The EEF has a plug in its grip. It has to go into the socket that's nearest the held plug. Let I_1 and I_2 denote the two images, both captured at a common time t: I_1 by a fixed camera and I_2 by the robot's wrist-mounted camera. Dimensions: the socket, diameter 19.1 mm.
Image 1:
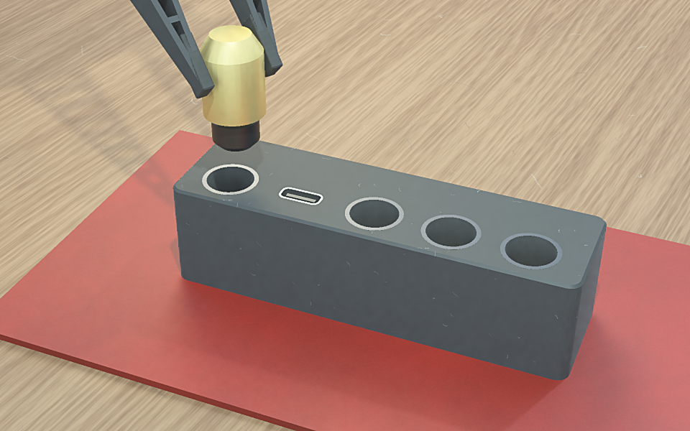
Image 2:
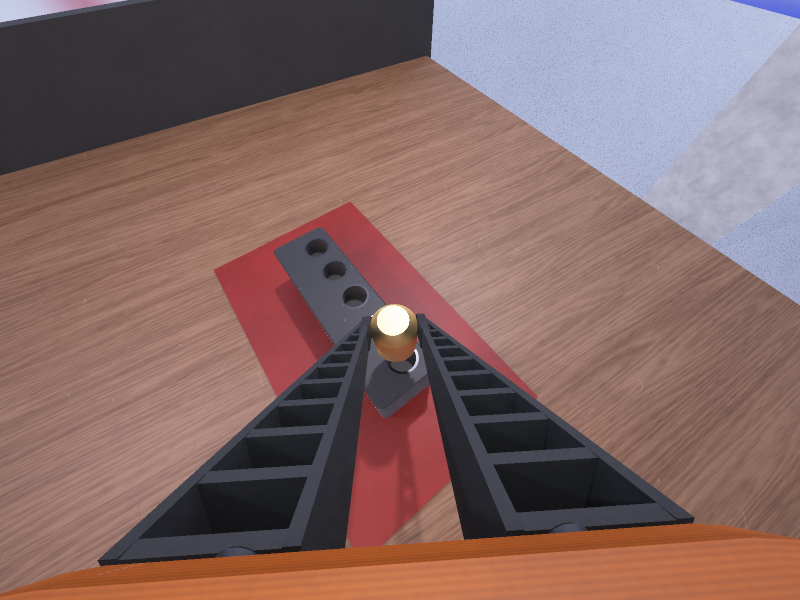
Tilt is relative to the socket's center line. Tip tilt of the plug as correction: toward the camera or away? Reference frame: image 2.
As correction, the tip should be tilted 2° toward the camera.
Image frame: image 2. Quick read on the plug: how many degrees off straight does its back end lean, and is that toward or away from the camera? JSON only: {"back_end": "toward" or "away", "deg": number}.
{"back_end": "toward", "deg": 2}
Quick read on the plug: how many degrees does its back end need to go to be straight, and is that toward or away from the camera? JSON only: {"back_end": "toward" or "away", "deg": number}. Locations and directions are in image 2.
{"back_end": "away", "deg": 2}
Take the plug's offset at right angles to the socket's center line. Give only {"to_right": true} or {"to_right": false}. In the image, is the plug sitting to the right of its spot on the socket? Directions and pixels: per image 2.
{"to_right": false}
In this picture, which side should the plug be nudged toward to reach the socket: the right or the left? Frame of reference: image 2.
It should be nudged toward the right.
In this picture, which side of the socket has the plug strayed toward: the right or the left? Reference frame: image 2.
It has strayed toward the left.
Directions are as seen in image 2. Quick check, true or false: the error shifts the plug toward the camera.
False
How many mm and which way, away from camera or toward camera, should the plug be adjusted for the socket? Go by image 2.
1 mm toward the camera.
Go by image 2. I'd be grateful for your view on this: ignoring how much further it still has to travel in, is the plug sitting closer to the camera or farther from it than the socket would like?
farther
